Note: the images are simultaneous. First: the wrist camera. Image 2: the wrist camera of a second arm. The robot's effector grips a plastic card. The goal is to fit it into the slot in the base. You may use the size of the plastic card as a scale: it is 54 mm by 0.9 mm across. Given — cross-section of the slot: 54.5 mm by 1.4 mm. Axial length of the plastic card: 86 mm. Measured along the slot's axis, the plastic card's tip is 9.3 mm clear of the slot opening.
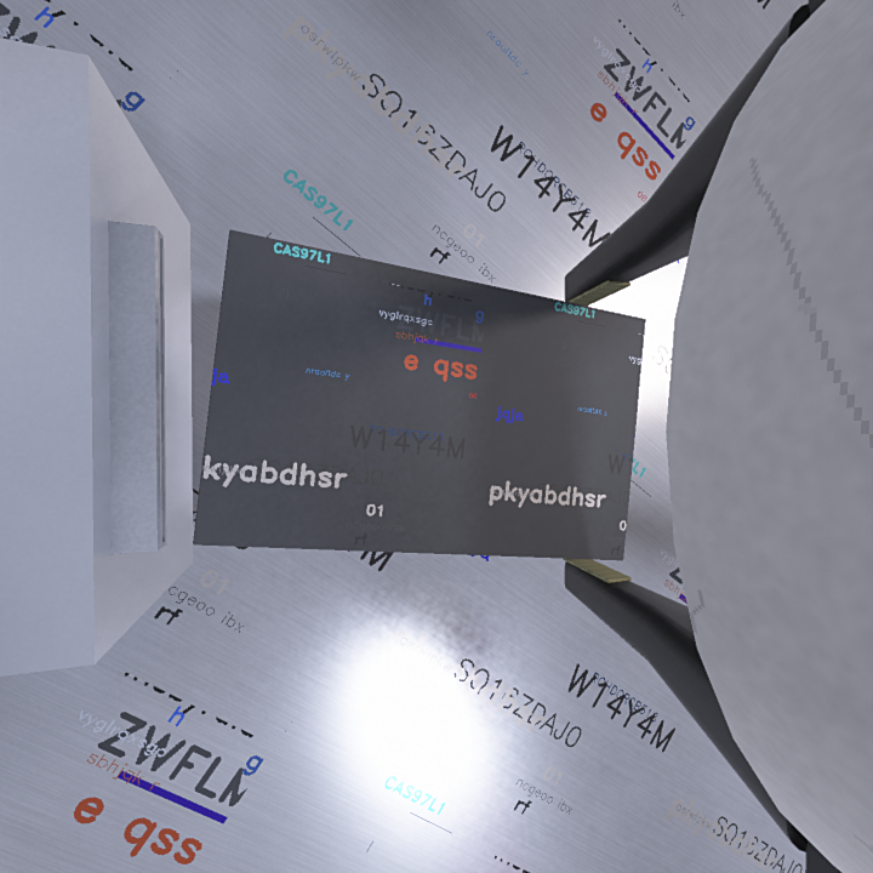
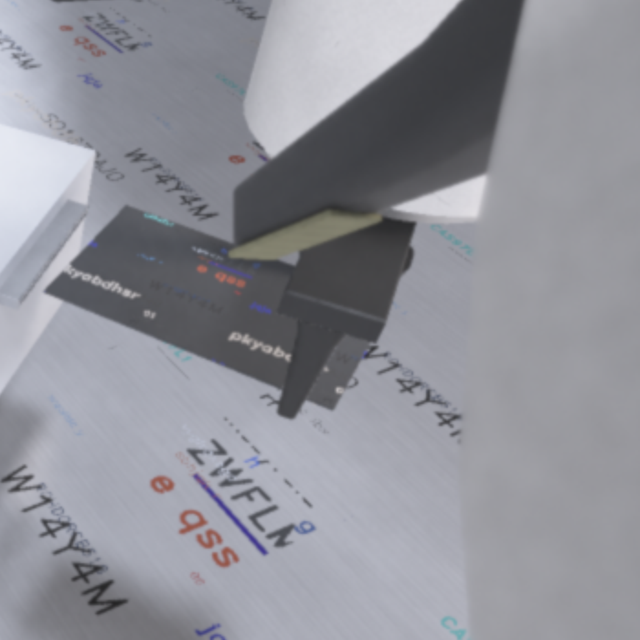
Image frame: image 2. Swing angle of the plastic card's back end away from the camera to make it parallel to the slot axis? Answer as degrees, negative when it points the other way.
5

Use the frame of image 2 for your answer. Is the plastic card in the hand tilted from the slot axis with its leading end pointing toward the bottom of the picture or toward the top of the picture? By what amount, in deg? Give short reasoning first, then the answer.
Leading end at [86, 246]
50 mm back along its center line: [241, 305]
If it were straight, that would be at [247, 295]
The difference has a component of 11.3 px toward the bottom of the picture
At about 3.6 px/mm, that's 11.3 / 3.6 = 3.1 mm
Its back end leans asin(3.1 / 50) = 4° that way, so its leading end points toward the top of the picture
So: Up, 4°

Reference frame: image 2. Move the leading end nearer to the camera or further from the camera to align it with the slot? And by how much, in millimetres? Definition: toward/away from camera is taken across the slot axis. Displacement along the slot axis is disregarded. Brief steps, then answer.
Image 2: leading end at [86, 246], slot at [55, 255]
Image 1: leading end at [211, 386], slot at [162, 390]
Let g be the gap along the axis, d the offset away from image 2's camera, and s the offset downward in image 2
s ≈ -5.3 mm
In image 2 it looks 8.1 mm out along the axis: 0.97 g + 0.25 d = 8.1
In image 1 it looks -0.8 mm across the axis (down is positive): -0.76 d + 0.66 s = -0.8
Solving: g = 9.3 mm, d = -3.6 mm
So: Further, 3.6 mm
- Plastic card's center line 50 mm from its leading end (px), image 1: [483, 420]
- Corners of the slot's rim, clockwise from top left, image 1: [159, 241], [162, 244], [164, 535], [162, 537]
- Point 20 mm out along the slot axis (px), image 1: [280, 392]
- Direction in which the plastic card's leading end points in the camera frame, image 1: [-0.96, -0.11, -0.26]
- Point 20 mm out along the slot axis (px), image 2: [115, 274]
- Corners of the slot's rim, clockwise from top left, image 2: [86, 211], [85, 215], [21, 303], [21, 299]
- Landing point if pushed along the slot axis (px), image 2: [58, 237]
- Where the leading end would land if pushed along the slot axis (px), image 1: [149, 384]

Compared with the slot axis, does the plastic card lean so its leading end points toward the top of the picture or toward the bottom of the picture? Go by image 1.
Up

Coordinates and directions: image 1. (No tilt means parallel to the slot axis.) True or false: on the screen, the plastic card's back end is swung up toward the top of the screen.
False
